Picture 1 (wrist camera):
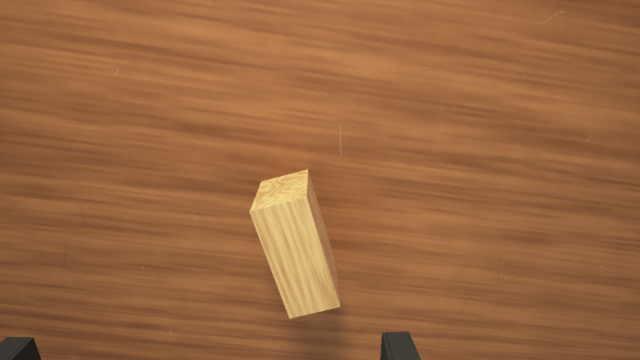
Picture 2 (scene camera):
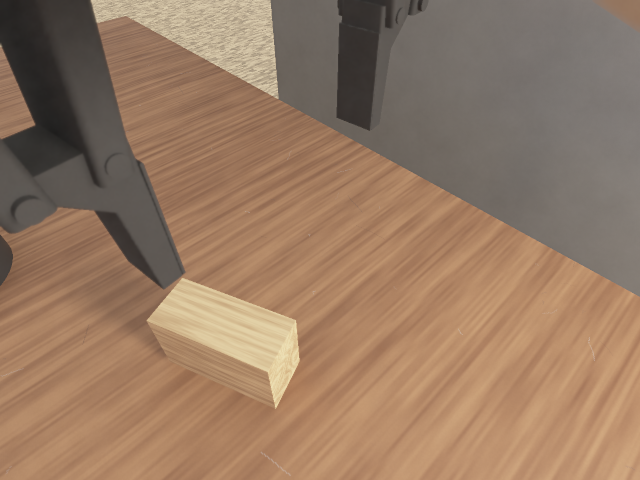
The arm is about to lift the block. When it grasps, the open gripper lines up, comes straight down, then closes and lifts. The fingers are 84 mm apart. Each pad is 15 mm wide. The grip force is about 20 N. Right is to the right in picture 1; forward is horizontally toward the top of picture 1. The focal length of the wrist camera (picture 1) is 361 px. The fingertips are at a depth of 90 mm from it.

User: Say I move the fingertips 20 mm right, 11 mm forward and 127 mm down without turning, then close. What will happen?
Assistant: It slips out as the fingers close.
